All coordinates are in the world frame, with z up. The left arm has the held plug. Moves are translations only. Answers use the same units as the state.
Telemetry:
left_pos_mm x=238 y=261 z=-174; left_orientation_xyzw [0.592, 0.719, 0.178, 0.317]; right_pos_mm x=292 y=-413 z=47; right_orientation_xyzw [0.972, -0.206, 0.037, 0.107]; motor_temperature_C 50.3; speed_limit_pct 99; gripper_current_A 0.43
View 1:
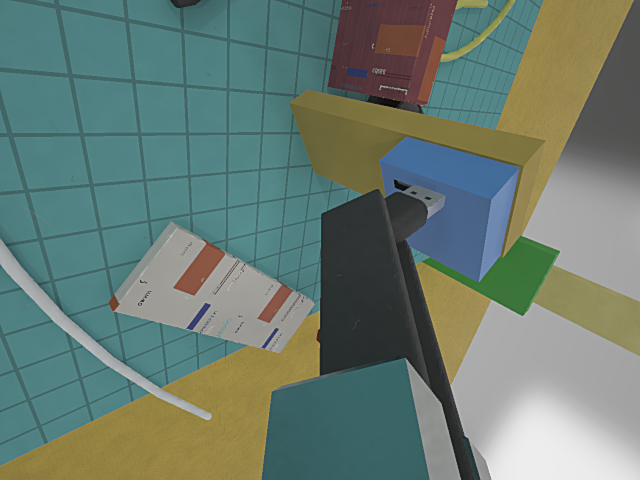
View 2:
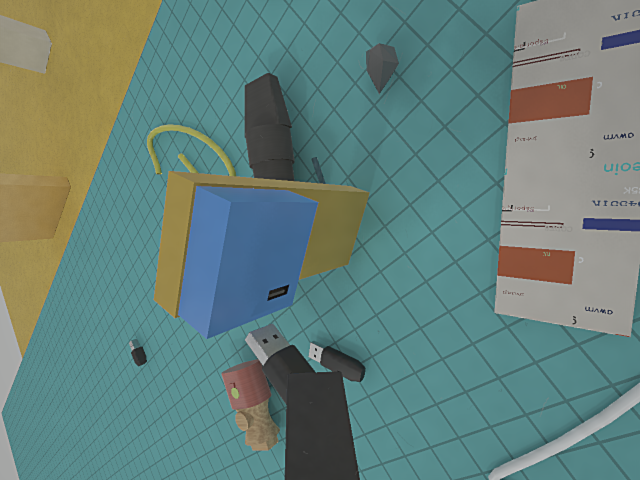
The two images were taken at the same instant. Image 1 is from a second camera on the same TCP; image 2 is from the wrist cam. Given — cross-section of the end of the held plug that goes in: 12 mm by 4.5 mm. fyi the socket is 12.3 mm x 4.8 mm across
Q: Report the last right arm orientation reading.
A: [0.972, -0.206, 0.037, 0.107]
